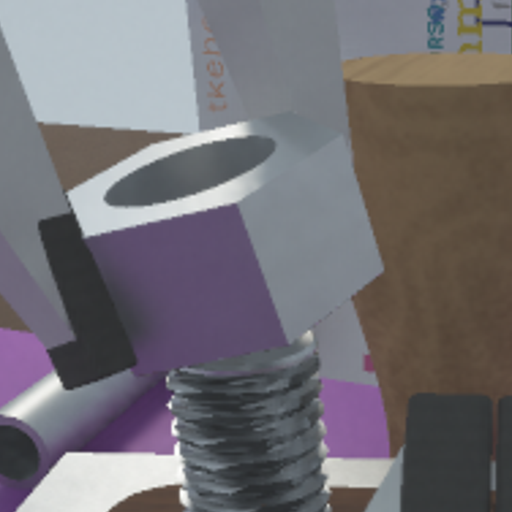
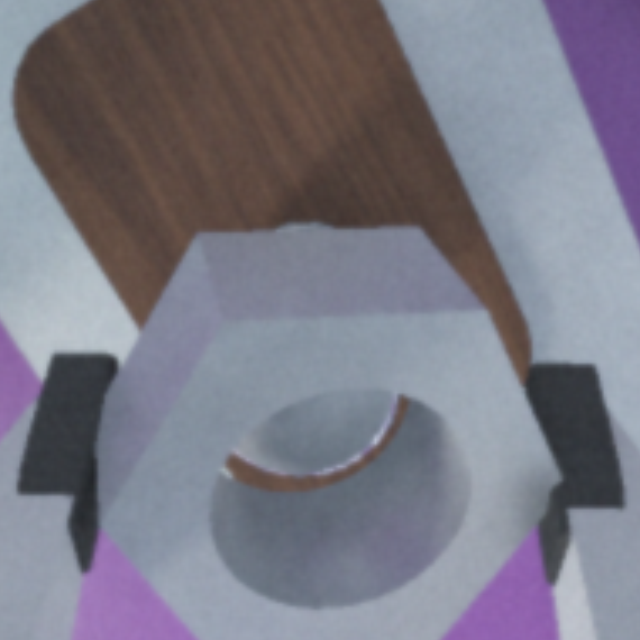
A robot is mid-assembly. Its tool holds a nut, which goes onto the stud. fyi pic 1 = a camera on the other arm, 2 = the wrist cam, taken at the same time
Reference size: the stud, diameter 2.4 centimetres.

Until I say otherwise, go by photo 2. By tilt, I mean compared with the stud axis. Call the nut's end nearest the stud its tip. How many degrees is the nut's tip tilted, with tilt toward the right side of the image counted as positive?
-13.0°
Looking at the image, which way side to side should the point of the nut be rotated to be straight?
Right
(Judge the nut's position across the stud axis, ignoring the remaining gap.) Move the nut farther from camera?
Yes
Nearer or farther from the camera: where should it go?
farther
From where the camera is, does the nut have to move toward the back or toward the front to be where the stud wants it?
back
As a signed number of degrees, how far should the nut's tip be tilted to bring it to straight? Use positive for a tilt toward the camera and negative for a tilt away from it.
-7.4°
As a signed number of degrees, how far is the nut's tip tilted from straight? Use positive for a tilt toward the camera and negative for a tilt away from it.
+7.4°
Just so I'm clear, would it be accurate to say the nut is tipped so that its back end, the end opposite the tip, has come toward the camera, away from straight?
No
